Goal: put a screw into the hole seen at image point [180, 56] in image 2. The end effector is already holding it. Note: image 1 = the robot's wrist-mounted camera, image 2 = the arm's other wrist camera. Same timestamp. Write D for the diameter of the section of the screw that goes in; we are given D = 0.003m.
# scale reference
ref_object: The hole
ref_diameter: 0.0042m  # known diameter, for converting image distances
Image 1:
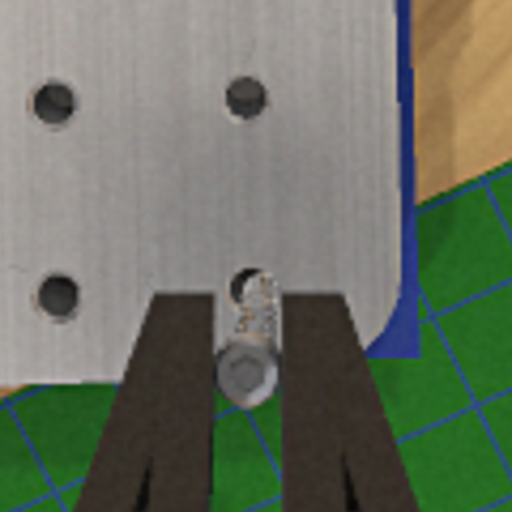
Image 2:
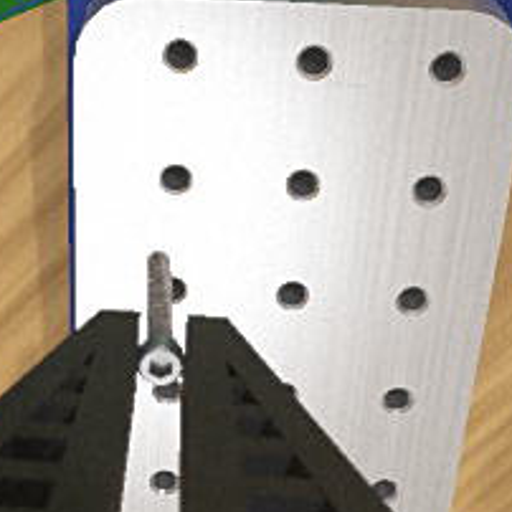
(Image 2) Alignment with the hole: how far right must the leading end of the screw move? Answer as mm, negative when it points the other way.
0.7
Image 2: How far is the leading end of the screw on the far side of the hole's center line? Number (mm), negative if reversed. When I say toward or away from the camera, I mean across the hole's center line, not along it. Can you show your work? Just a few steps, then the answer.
Image 2: tip at x=158, y=260, hole at x=180, y=56
Image 1: tip at x=261, y=291, hole at x=251, y=290
Let g be the gap along the axis, d the offset away from image 2's camera, and s the offset to the right in image 2
s ≈ -0.7 mm
In image 2 it looks 23.2 mm out along the axis: 0.32 g + 0.95 d + 0.01 s = 23.2
In image 1 it looks 0.1 mm out along the axis: 0.21 g - 0.98 d - 0.02 s = 0.1
Solving: g = 44.5 mm, d = 9.4 mm
Final answer: 9.4
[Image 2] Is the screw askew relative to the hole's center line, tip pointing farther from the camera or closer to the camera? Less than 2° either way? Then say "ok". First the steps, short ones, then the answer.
If it were straight, the screw would be seen about 28° from end-on
It's seen about 27° from end-on
Its tail end leans 28 - 27 = 1° closer to the camera, so its tip points farther from the camera
Final answer: ok
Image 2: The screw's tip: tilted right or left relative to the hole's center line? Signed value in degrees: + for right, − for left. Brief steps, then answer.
Tip at x=158, y=260
20 mm back along its center line: x=160, y=348
If it were straight, that would be at x=151, y=351
The difference has a component of 9.0 px right
At about 9.77 px/mm, that's 9.0 / 9.77 = 0.9 mm
Its tail end leans asin(0.9 / 20) = 3° that way, so its tip points left
Final answer: -3
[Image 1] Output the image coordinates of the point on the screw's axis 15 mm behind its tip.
x=253, y=340
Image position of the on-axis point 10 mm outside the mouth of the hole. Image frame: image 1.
x=251, y=313
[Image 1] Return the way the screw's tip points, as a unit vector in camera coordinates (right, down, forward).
[0.00, -0.02, 1.00]
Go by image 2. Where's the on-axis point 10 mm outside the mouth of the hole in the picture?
x=178, y=81
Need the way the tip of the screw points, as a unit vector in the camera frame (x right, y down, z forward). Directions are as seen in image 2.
[-0.04, -0.50, 0.86]
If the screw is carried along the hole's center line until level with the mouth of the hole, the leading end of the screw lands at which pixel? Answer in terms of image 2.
x=170, y=118
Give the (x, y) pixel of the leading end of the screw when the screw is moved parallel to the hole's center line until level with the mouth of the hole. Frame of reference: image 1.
x=259, y=195
